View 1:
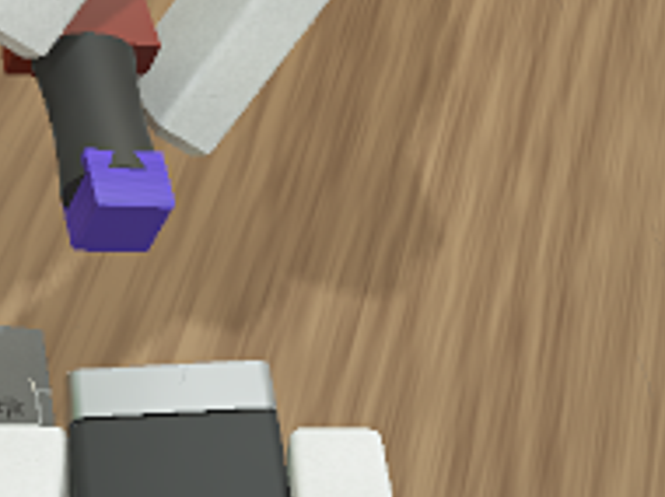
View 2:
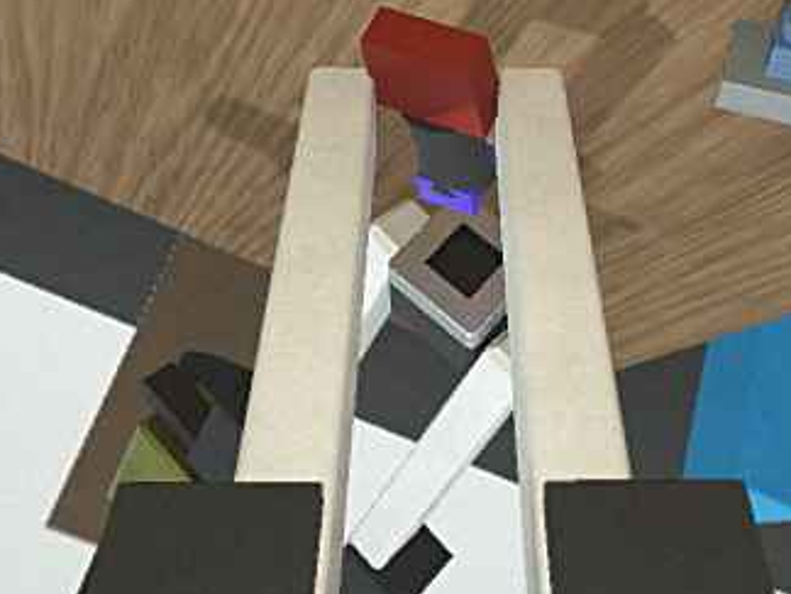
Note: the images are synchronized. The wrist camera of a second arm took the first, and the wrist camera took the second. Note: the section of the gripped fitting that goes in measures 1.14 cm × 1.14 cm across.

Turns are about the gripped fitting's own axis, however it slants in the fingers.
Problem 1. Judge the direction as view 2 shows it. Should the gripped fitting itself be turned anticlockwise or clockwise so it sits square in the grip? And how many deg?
25° anticlockwise
